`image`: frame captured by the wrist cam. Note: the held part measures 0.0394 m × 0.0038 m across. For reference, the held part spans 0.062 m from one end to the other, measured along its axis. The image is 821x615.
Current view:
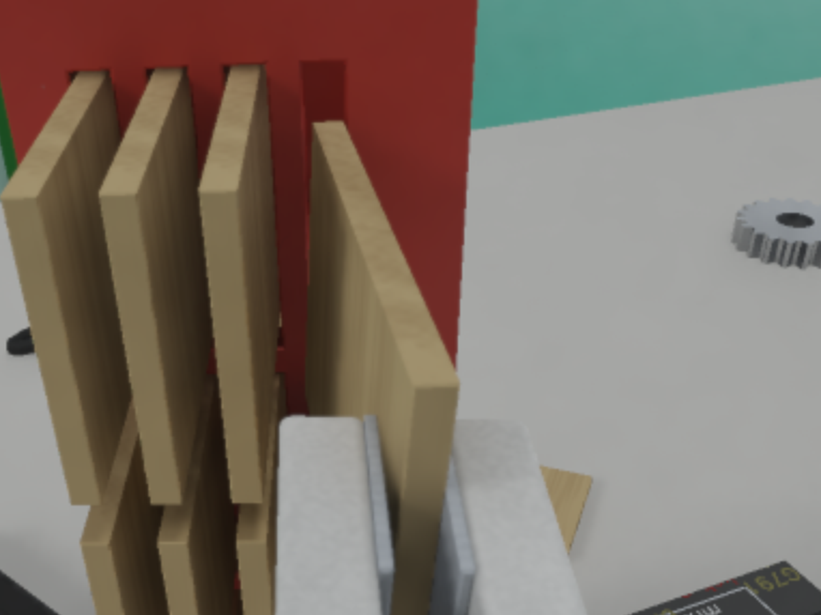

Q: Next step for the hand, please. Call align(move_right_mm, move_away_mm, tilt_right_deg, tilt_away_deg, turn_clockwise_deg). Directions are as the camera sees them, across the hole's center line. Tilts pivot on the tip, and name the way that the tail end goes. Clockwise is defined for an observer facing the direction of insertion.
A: align(0.6, -5.1, -8, 1, -4)
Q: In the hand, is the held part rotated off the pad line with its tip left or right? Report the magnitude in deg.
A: left, 6 degrees
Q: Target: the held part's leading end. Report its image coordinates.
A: (322, 267)
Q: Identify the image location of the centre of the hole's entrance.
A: (327, 217)
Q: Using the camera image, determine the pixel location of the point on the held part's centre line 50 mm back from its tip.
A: (389, 492)
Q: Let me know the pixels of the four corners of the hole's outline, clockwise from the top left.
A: (301, 63), (344, 61), (348, 346), (313, 347)
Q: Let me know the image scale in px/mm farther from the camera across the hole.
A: 6.9
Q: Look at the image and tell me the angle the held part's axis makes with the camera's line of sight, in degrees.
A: 27 degrees
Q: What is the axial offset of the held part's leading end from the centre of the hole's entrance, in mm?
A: 4.7 mm
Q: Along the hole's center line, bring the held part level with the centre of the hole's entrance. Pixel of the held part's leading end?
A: (322, 251)
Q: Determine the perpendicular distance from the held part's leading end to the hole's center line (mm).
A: 5.1 mm
